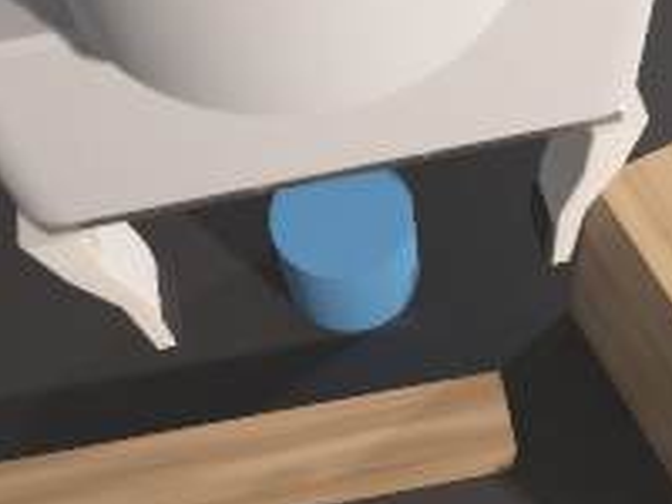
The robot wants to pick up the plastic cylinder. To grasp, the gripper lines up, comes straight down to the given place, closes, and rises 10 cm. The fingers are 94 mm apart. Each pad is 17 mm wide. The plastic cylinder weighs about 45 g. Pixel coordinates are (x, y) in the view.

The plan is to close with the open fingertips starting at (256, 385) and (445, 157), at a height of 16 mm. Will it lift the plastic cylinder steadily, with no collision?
Yes
